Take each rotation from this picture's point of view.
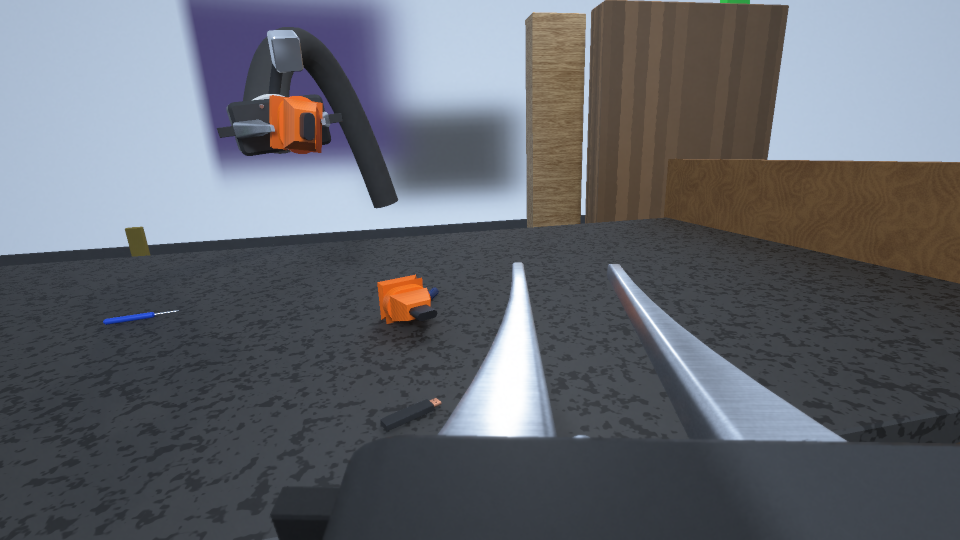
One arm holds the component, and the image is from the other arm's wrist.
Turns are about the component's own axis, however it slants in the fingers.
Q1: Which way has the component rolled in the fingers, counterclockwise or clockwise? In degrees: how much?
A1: Clockwise, 15°
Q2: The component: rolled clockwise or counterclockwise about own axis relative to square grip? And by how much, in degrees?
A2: Clockwise, 15°
